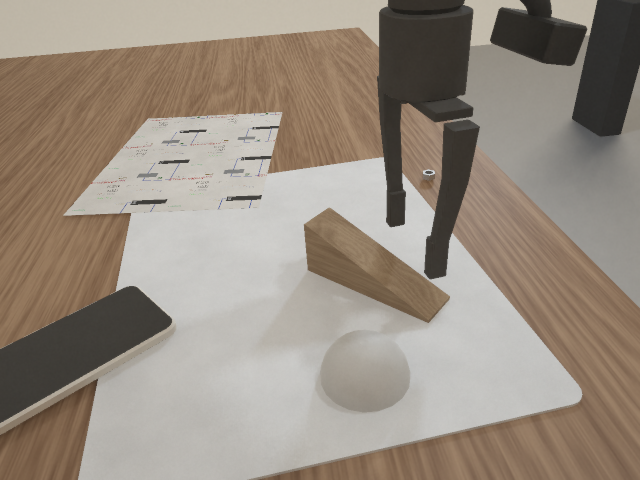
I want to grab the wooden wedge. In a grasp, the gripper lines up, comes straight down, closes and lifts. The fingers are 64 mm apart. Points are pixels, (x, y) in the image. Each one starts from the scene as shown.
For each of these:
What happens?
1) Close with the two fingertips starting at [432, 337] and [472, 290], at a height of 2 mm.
The fingers miss it, and close on air.
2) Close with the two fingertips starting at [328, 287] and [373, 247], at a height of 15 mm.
It's held firmly, and lifts cleanly.
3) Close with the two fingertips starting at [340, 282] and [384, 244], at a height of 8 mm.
It's held firmly, and lifts cleanly.
